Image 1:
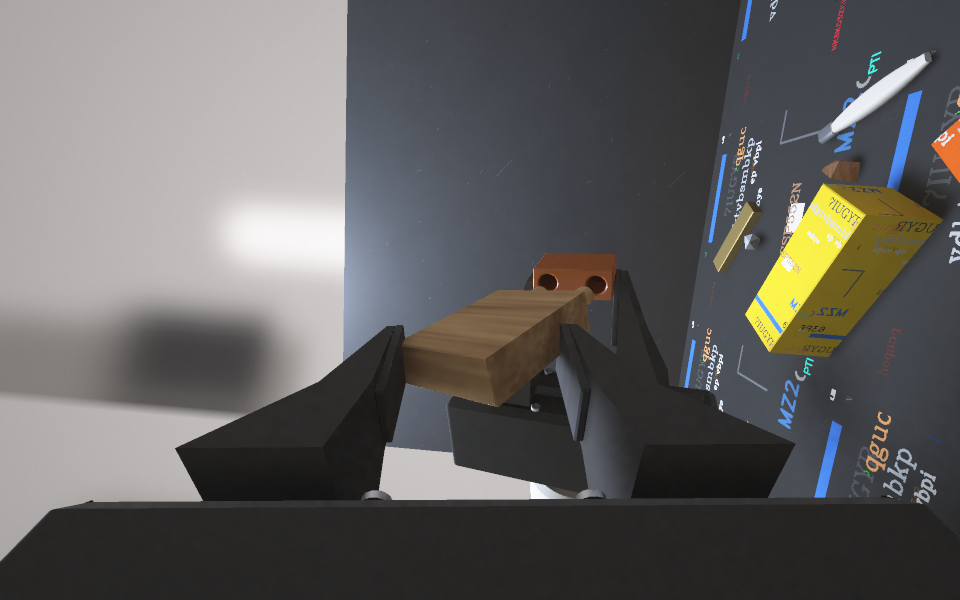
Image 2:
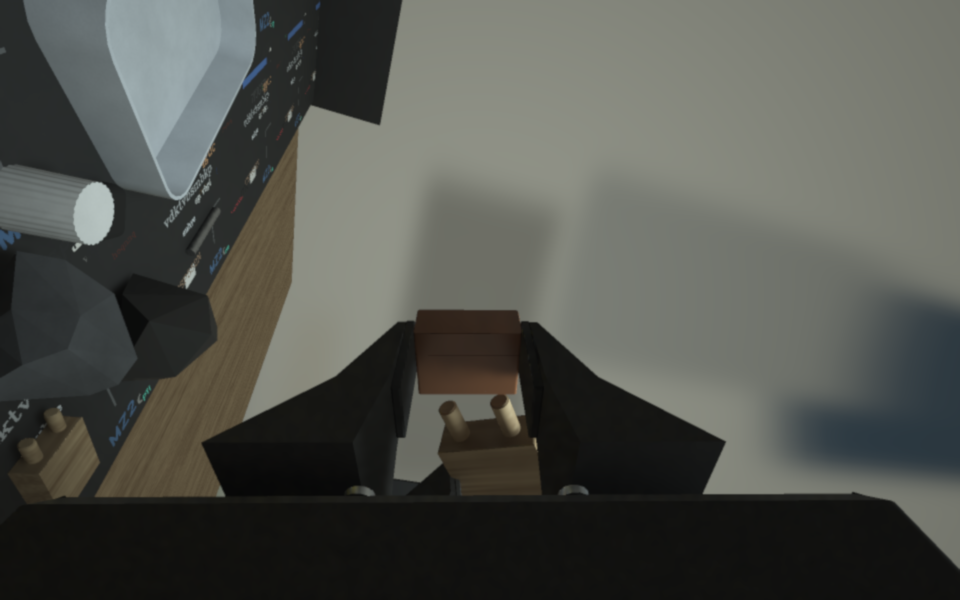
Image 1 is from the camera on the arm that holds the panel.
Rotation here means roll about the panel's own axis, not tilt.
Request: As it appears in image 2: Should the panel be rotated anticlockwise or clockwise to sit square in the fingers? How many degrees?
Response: anticlockwise, 14°

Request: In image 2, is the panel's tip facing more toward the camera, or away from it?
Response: toward
